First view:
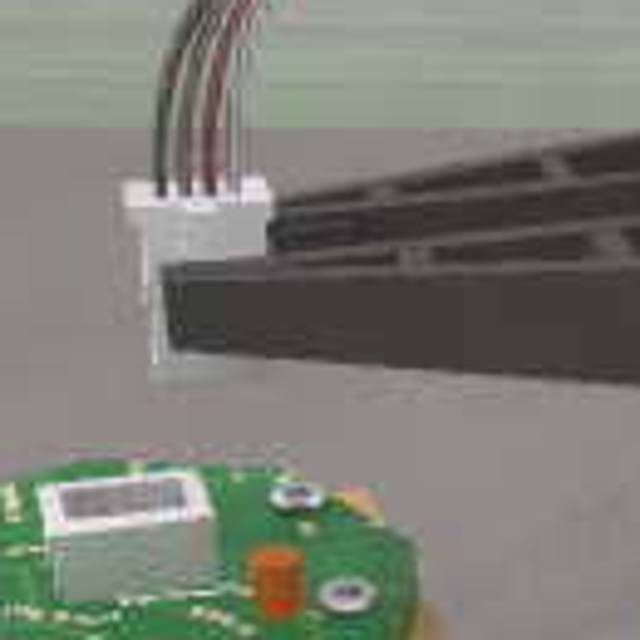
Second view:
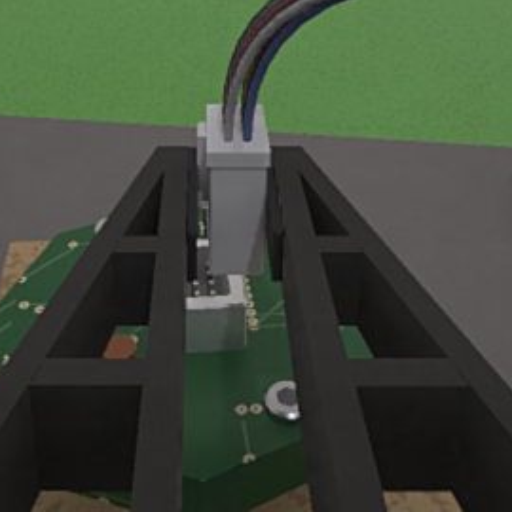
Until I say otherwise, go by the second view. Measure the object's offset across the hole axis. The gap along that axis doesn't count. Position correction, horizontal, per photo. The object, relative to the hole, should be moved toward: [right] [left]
Left
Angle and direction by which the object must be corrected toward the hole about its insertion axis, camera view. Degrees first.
5° counterclockwise
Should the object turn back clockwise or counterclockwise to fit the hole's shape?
counterclockwise
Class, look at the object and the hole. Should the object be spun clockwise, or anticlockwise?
anticlockwise
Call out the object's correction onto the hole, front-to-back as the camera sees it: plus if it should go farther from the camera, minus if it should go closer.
+11.4 mm
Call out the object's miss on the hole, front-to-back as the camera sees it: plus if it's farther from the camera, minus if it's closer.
-11.4 mm
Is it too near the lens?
Yes
